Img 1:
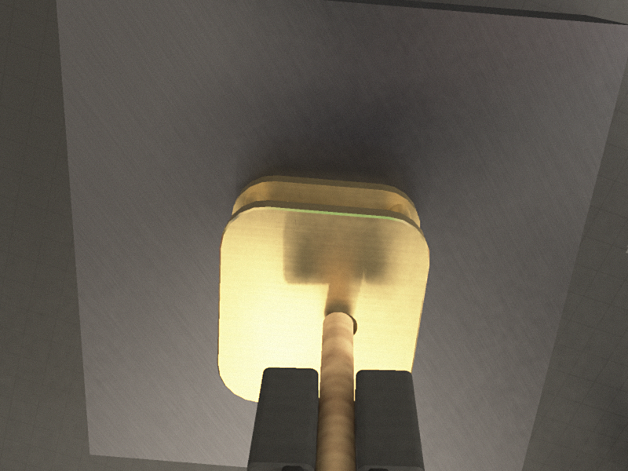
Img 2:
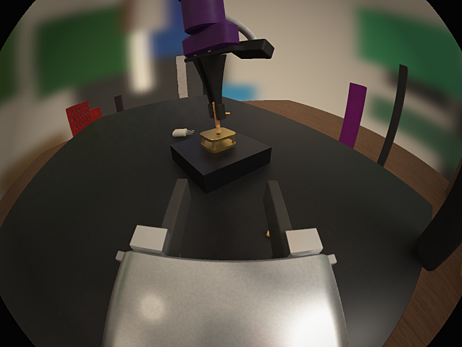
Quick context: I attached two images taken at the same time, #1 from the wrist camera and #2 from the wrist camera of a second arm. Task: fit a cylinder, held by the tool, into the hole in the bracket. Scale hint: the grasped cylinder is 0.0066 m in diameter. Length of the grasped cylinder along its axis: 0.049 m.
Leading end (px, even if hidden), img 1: (337,322)
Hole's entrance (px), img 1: (342,326)
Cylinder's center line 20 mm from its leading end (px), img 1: (336,386)
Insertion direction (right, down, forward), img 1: [0.03, -0.39, 0.92]
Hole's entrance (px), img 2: (218,133)
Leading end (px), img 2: (218,132)
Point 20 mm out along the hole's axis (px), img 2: (217,121)
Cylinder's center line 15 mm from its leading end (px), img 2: (217,123)
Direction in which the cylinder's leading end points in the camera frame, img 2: [0.10, 0.78, 0.61]
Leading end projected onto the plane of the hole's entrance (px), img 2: (218,133)
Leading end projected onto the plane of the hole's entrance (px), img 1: (337,318)
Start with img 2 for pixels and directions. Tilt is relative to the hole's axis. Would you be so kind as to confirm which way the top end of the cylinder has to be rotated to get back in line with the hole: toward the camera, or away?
Away
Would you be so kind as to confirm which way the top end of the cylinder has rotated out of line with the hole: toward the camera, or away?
Toward
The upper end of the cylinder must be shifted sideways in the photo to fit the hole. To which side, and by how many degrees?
Right, 5°
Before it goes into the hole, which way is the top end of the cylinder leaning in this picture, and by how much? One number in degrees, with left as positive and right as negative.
5°
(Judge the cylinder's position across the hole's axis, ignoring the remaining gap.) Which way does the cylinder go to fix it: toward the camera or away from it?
Toward the camera, 2 mm.
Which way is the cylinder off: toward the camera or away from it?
Away from the camera, 2 mm.
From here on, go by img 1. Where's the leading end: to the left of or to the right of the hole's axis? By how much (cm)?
0.1 cm left
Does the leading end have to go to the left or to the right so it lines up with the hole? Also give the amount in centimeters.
0.1 cm right
